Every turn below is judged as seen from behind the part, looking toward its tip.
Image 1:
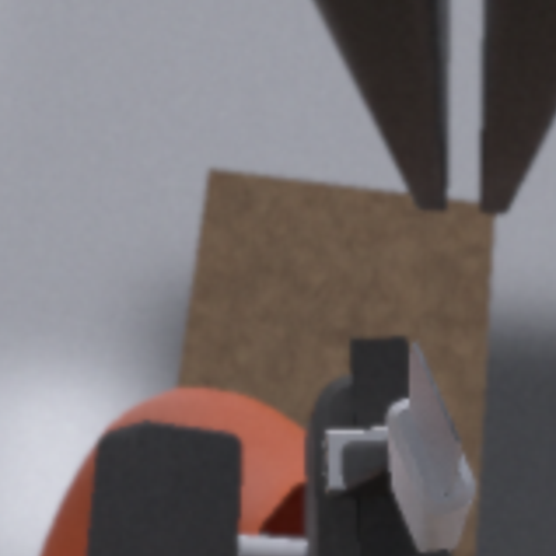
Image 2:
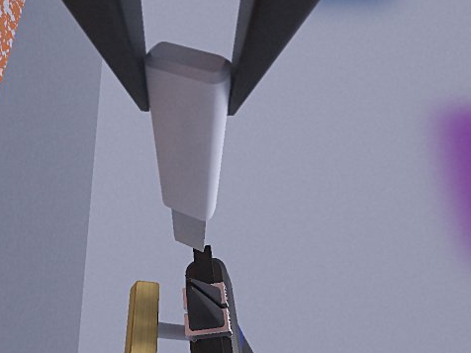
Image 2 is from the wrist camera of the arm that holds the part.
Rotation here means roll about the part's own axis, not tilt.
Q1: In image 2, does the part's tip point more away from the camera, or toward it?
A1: Away
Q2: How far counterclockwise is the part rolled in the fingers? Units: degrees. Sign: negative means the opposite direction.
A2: -20
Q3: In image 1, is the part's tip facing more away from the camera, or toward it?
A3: Toward
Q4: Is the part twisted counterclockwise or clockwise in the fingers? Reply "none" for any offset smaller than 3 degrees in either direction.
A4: Clockwise
